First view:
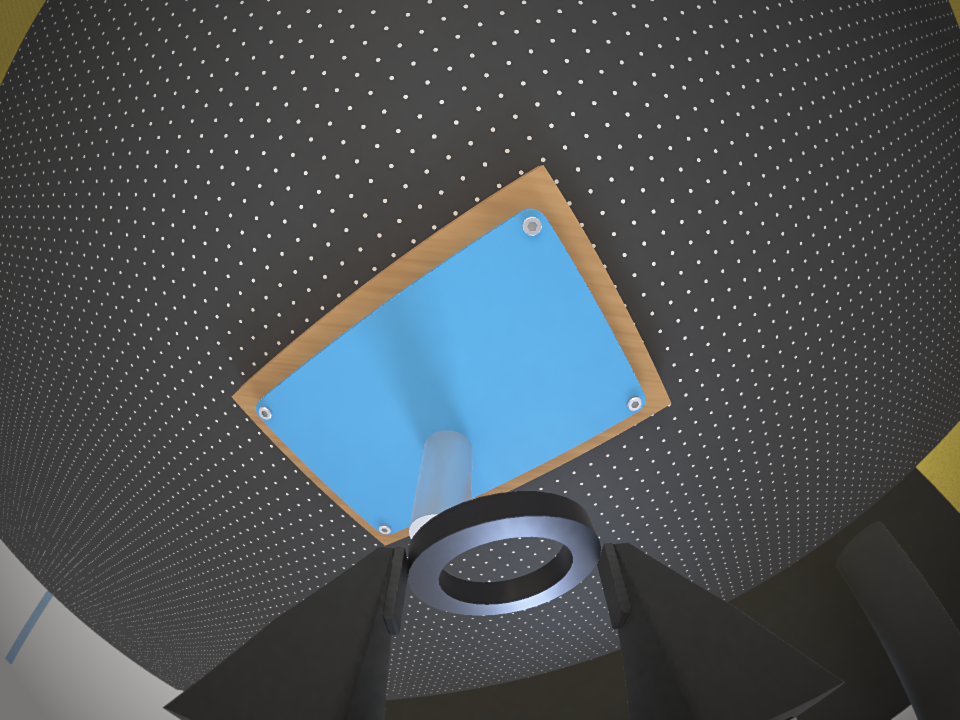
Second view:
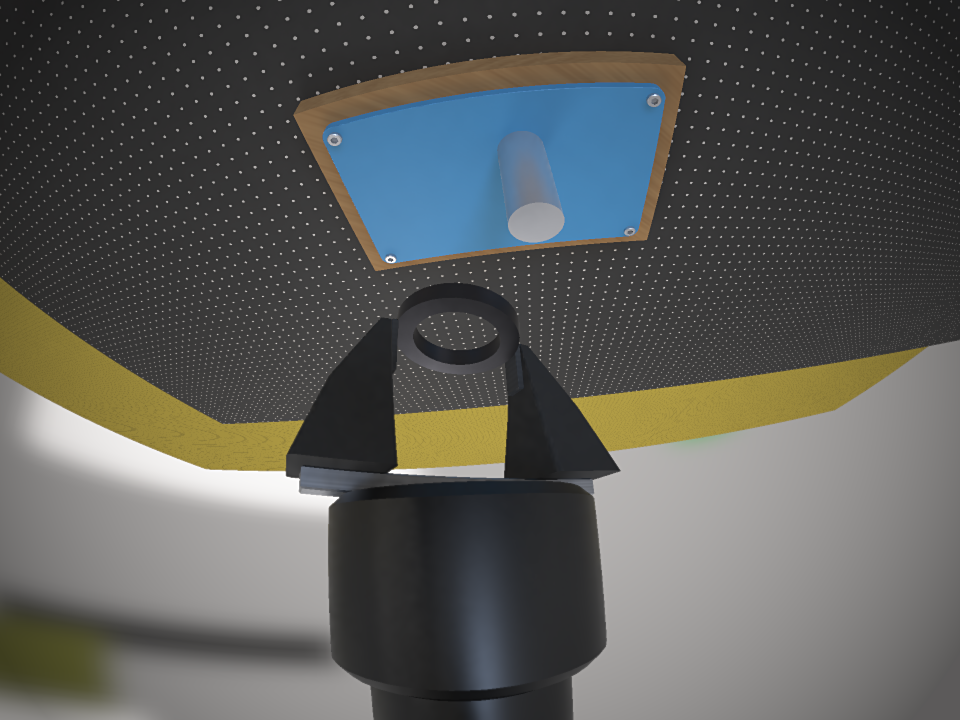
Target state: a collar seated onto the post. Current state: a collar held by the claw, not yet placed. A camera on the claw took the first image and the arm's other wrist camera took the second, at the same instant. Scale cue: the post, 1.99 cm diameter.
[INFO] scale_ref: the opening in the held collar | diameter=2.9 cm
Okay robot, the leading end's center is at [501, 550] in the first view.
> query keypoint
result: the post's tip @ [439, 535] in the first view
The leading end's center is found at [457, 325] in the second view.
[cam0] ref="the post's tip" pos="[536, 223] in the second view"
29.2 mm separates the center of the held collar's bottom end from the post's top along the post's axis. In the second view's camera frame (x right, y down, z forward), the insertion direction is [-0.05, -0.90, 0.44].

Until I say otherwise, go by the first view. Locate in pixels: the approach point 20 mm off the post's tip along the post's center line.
[434, 585]

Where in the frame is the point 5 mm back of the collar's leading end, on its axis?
[505, 569]

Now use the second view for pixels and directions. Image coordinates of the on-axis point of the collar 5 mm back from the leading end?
[456, 337]

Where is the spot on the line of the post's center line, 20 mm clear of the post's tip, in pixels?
[544, 267]

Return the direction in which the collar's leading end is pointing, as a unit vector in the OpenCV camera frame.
[0.03, -0.83, 0.56]

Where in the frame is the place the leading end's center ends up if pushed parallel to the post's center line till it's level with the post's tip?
[455, 259]

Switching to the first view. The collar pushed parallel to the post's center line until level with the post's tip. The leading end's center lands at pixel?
[497, 468]

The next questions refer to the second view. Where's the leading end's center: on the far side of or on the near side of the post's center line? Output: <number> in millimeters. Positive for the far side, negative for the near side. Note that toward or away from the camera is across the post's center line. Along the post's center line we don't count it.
15.3

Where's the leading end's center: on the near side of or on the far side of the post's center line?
far side

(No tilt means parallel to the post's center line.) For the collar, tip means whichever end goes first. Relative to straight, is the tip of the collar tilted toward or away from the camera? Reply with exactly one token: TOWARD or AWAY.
AWAY

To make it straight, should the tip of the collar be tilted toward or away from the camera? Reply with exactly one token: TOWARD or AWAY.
TOWARD

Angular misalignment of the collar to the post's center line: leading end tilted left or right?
right
